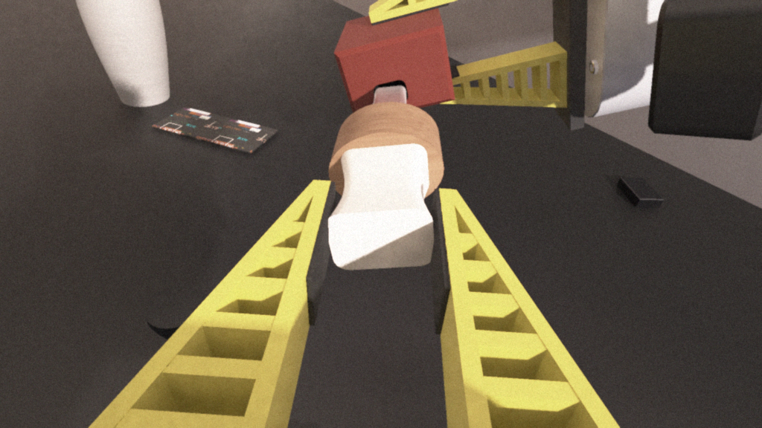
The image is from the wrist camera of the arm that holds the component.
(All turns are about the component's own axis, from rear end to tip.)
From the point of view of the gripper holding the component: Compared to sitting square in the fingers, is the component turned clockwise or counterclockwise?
Counterclockwise
